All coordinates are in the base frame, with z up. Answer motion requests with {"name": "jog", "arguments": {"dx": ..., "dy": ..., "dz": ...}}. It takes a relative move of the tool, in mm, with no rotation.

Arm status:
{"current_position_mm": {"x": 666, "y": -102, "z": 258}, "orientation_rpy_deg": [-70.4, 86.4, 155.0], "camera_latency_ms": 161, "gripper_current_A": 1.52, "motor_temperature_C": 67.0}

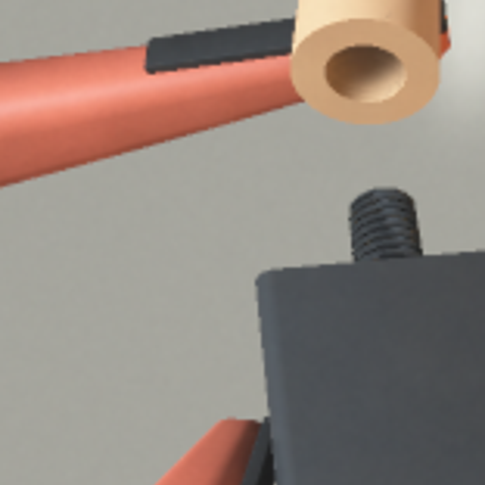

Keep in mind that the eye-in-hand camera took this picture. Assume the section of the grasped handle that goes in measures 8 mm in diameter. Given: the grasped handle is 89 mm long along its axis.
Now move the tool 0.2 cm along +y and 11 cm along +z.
{"name": "jog", "arguments": {"dx": 0, "dy": 2, "dz": 110}}
